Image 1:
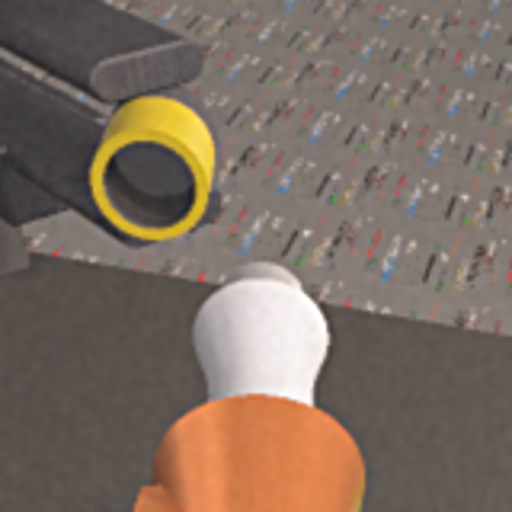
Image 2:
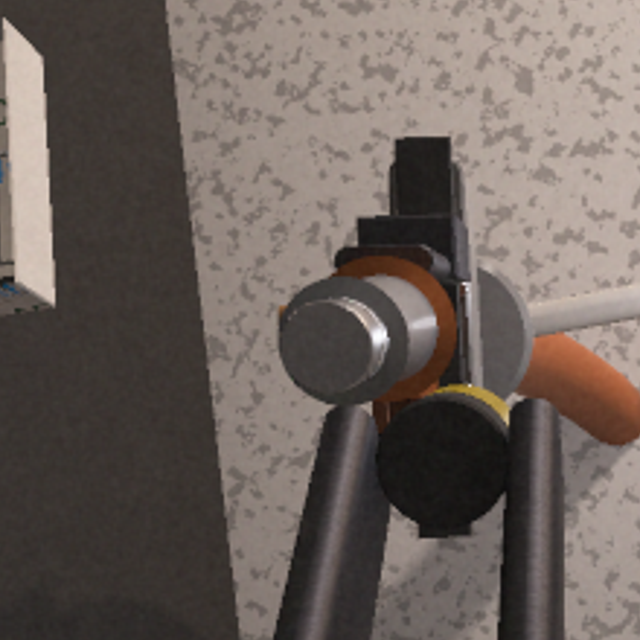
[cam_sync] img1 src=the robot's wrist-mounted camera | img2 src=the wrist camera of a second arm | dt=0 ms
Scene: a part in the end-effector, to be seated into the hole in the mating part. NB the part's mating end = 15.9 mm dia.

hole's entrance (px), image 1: [150, 186]
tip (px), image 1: [261, 299]
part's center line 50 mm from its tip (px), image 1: [259, 462]
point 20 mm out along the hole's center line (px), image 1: [135, 237]
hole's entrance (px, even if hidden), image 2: [462, 443]
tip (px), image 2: [326, 347]
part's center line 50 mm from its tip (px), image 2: [378, 331]
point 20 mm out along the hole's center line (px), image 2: [476, 430]
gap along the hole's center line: 1.0 mm
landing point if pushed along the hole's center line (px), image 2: [324, 347]
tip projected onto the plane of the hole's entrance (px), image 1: [261, 296]
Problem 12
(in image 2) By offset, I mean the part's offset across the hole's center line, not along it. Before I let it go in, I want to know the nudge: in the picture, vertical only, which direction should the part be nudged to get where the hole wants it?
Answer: Down
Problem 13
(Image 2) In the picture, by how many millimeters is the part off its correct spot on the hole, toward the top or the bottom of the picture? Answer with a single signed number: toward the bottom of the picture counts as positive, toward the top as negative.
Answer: -16.2 mm
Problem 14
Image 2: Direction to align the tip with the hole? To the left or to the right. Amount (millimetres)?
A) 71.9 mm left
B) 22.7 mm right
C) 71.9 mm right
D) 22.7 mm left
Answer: B
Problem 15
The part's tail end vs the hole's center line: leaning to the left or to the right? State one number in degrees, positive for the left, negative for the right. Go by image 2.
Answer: +1
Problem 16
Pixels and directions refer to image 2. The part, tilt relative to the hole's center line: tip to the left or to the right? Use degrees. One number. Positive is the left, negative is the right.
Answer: -1
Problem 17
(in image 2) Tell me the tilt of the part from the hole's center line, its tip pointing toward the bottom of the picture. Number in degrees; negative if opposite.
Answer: +2
